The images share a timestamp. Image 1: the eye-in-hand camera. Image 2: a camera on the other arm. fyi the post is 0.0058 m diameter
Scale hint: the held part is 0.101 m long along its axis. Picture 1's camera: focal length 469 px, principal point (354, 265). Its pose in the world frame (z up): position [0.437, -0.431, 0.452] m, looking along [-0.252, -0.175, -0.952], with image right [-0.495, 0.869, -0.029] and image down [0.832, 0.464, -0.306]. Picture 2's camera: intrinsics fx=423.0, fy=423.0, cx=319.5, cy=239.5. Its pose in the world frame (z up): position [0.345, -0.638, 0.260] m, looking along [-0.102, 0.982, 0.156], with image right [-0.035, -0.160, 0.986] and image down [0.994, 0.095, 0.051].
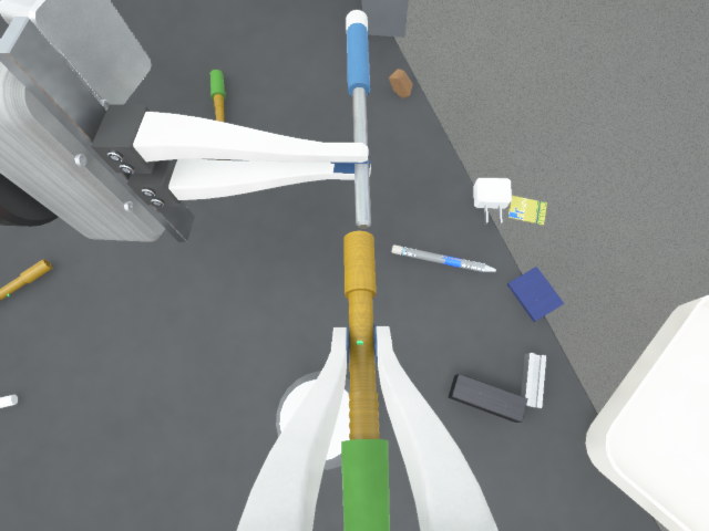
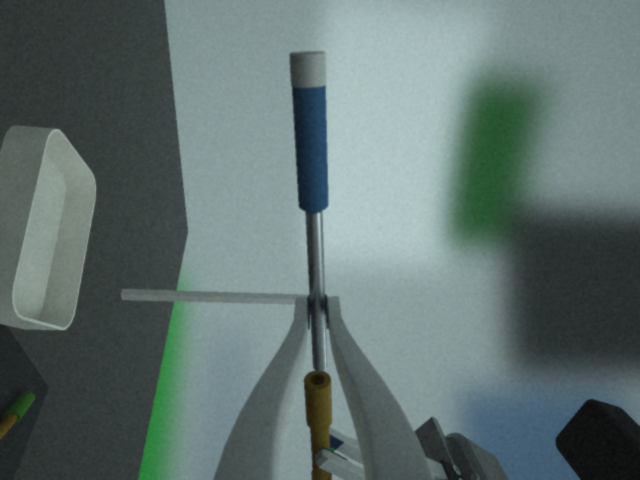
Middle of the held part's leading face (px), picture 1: (358, 237)
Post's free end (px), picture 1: (363, 226)
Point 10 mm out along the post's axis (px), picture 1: (364, 250)
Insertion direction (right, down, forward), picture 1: [-0.02, -0.90, 0.44]
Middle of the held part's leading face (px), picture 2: (317, 379)
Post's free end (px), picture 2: (320, 368)
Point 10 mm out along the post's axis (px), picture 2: (320, 386)
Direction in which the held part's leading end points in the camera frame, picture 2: [-0.03, -0.90, -0.44]
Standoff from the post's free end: 3.9 mm
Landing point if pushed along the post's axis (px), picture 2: (317, 372)
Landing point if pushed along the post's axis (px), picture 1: (358, 228)
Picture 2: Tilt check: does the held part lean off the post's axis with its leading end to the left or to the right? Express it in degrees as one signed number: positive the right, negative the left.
0.0
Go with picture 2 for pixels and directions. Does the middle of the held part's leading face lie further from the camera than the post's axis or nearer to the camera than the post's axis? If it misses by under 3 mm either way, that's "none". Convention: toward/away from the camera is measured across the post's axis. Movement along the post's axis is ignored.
none
